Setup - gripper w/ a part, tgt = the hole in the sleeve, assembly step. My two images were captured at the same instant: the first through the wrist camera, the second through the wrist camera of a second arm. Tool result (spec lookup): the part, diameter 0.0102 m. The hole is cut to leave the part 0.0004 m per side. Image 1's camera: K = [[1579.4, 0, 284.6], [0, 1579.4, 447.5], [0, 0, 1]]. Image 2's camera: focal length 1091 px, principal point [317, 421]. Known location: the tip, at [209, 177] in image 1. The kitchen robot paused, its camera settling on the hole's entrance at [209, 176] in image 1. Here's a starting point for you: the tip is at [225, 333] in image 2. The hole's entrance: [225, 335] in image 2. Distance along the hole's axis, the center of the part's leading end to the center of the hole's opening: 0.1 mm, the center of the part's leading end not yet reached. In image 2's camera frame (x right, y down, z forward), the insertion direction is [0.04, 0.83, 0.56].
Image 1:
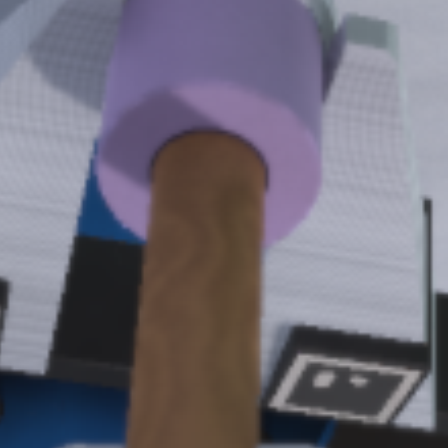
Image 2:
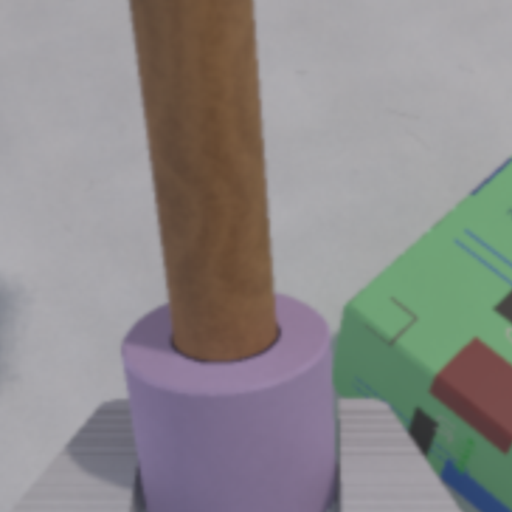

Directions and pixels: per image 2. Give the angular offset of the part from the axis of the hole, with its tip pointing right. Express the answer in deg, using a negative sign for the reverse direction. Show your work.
Tip at [225, 333]
30 mm back along its center line: [193, 13]
If it were straight, that would be at [193, 13]
The difference has a component of 0.0 px right
At about 12.17 px/mm, that's 0.0 / 12.17 = 0.0 mm
Its rear end leans asin(0.0 / 30) = 0° that way
So: 0
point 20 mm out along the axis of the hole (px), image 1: [199, 333]
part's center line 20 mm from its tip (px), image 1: [199, 334]
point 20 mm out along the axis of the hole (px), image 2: [205, 134]
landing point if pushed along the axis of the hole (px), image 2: [225, 335]
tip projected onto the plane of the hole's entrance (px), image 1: [209, 176]
